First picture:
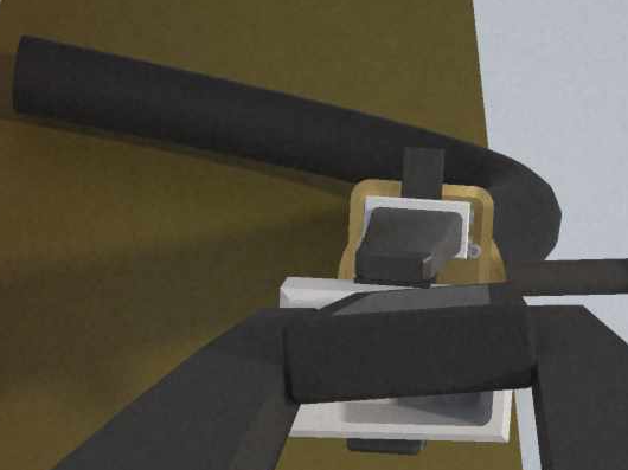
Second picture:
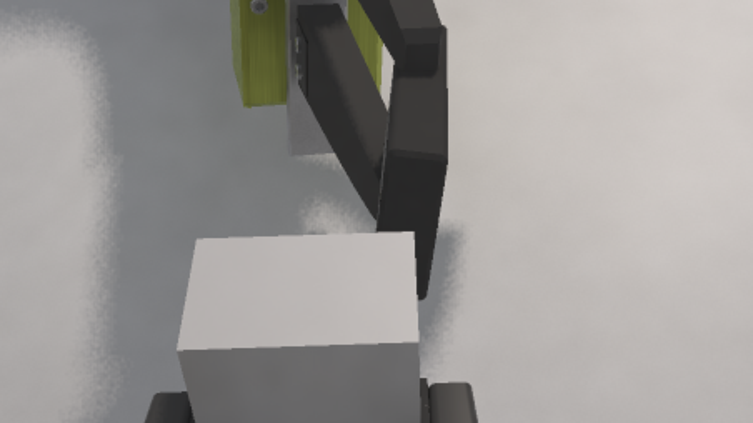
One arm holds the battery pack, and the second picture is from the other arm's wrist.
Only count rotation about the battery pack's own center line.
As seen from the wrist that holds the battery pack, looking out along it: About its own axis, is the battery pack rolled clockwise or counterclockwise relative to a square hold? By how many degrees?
3° counterclockwise
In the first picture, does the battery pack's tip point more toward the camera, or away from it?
Away
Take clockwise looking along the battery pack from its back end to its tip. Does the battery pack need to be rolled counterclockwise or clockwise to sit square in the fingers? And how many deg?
3° clockwise
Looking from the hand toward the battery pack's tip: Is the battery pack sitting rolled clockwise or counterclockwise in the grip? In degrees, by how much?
3° counterclockwise
